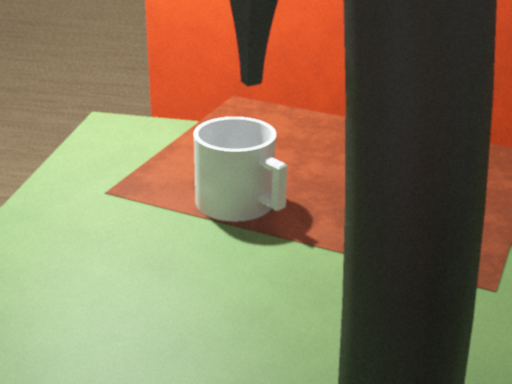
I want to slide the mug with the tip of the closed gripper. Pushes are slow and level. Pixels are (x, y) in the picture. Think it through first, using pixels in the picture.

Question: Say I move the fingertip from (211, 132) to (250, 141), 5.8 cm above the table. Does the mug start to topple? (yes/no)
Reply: Center of mass: (238, 175)
The push is 5.8 cm up, and the edge of the base is 3.7 cm past the center of mass.
Tipping takes table friction over about 0.6, and most tables have less.
Answer: no
